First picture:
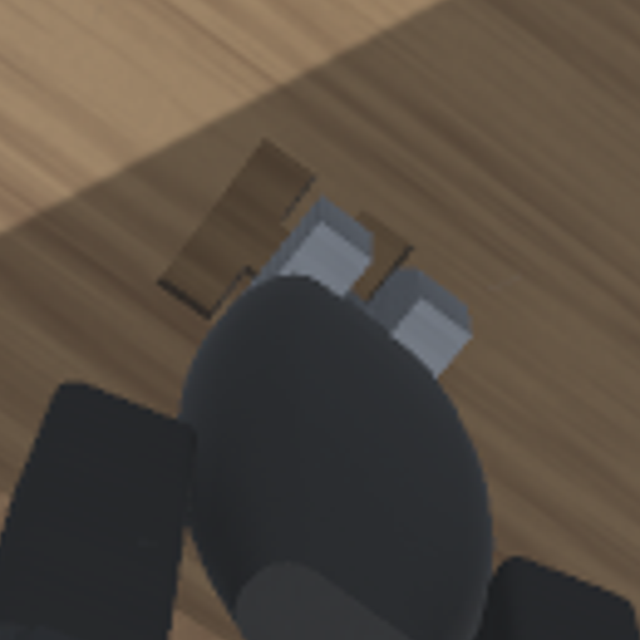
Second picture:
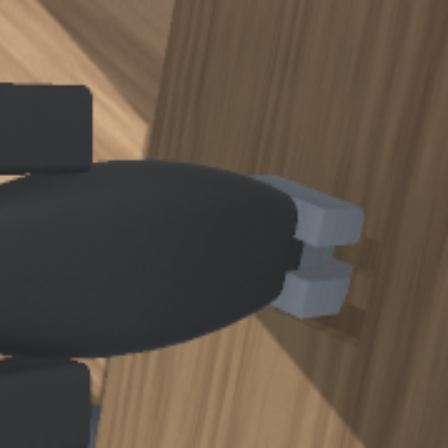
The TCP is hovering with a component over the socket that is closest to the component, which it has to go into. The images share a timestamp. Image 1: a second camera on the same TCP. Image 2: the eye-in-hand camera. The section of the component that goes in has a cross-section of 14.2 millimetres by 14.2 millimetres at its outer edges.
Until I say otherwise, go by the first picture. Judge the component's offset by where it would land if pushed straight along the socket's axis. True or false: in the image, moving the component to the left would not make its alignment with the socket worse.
True

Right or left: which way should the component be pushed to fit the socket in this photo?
It should be pushed to the left.

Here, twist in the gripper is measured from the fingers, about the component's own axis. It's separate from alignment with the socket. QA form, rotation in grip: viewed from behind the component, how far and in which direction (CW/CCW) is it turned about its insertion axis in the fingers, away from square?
15° CW

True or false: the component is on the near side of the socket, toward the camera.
False

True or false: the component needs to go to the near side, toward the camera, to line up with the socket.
True

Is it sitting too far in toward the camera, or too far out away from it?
Too far out away from it
